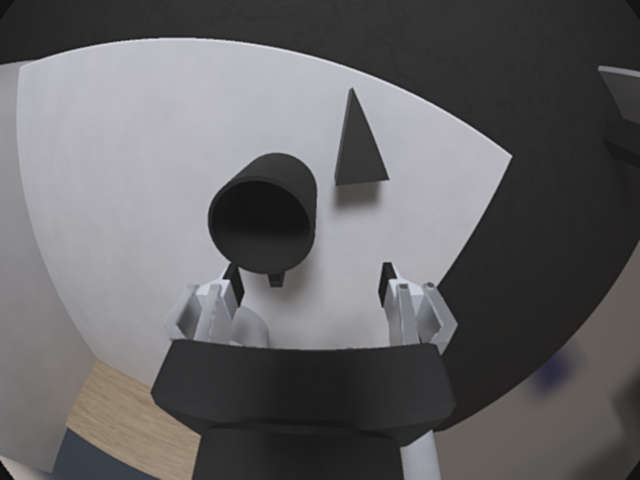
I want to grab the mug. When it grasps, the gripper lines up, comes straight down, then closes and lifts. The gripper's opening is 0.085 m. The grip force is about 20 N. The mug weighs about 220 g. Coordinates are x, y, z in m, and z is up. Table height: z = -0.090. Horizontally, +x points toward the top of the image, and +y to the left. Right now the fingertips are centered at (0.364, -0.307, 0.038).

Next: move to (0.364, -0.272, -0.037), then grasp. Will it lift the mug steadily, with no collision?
No

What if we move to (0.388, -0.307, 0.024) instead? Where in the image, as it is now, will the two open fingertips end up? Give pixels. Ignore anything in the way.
(241, 232) and (380, 231)

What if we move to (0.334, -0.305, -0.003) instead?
(259, 273) and (362, 273)

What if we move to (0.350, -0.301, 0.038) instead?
(237, 293) and (368, 294)

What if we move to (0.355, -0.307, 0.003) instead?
(257, 257) and (370, 256)

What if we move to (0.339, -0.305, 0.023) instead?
(251, 291) and (369, 291)

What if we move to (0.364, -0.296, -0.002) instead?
(242, 243) and (355, 242)

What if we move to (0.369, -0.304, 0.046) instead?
(233, 279) and (380, 279)

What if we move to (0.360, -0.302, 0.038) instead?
(236, 283) and (371, 283)
